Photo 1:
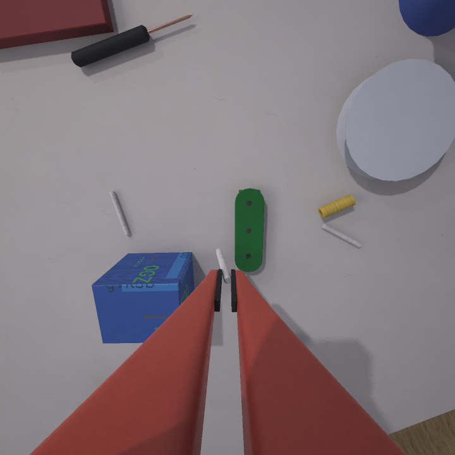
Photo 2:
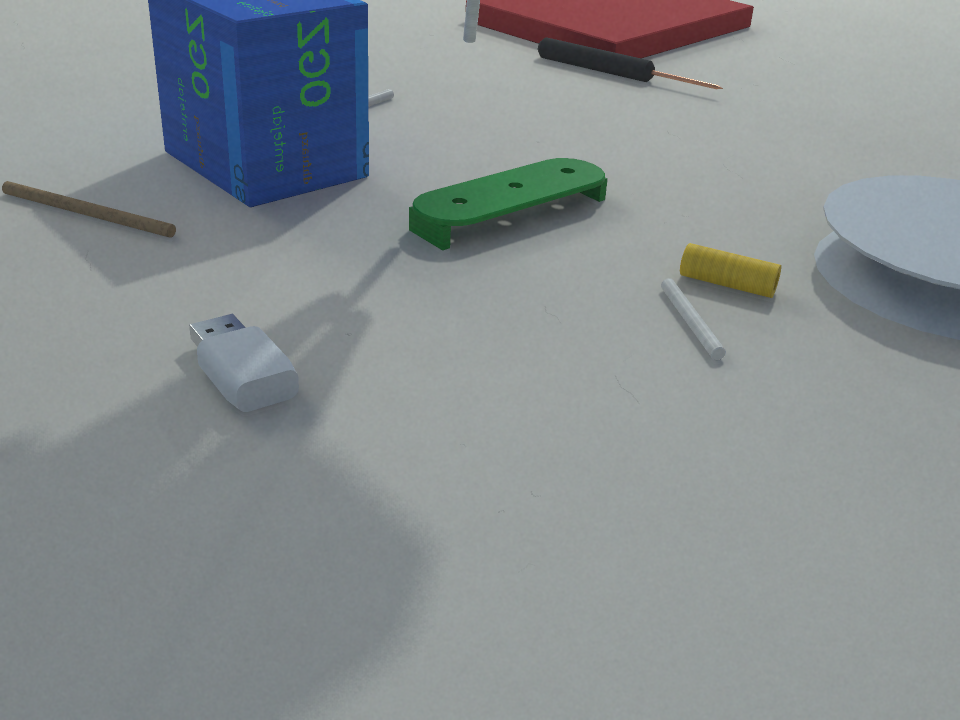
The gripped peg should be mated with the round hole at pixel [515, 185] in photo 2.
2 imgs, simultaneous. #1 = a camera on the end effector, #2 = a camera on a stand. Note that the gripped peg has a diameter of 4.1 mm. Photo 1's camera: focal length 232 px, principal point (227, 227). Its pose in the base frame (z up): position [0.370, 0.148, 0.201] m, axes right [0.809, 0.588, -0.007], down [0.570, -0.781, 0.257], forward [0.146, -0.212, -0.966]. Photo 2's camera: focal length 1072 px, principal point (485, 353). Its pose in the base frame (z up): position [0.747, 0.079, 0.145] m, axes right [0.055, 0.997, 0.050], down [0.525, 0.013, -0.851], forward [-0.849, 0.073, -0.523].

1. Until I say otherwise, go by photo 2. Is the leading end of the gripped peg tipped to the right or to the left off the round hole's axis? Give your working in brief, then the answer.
Leading end at (469, 40)
10 mm back along its center line: (472, 11)
If it were straight, that would be at (470, 9)
The difference has a component of 2.1 px to the right
At about 3.14 px/mm, that's 2.1 / 3.14 = 0.7 mm
Its tail end leans asin(0.7 / 10) = 4° that way, so its leading end points to the left
Answer: left

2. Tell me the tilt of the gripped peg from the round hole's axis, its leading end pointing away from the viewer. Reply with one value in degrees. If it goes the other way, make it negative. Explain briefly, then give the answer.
Leading end at (469, 40)
10 mm back along its center line: (472, 11)
If it were straight, that would be at (470, 9)
The difference has a component of 1.3 px toward the viewer
At about 0.79 px/mm, that's 1.3 / 0.79 = 1.6 mm
Its tail end leans asin(1.6 / 10) = 9° that way, so its leading end points away from the viewer
Answer: +9

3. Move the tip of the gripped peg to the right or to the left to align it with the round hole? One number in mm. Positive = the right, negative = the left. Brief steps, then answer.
Leading end at (469, 40), round hole at (515, 185)
Gap along the axis ≈ 42.3 mm
Pushed straight in, it lands at (464, 163)
Its miss has a component of 52.7 px to the left
Scale that way ≈ 2.96 px/mm
Offset = 52.7 / 2.96 = 17.8 mm
Answer: +17.8

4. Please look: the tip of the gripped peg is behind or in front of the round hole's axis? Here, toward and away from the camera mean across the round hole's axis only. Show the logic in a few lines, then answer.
Photo 2: leading end at (469, 40), round hole at (515, 185)
Photo 1: leading end at (218, 250), round hole at (248, 230)
Let g be the gap along the axis, d the offset away from photo 2's camera, and s the offset to the right in photo 2
s ≈ -17.8 mm
In photo 2 it looks 45.2 mm out along the axis: 0.92 g + 0.38 d + 0.01 s = 45.2
In photo 1 it looks 7.6 mm out along the axis: 0.28 g - 0.81 d - 0.51 s = 7.6
Solving: g = 42.5 mm, d = 16.5 mm
Answer: behind
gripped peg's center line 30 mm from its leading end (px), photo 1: (225, 271)
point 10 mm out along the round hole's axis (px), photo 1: (249, 233)
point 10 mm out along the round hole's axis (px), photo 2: (517, 156)
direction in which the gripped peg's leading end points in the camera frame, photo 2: [-0.11, 0.75, 0.65]
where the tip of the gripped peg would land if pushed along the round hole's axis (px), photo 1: (220, 233)
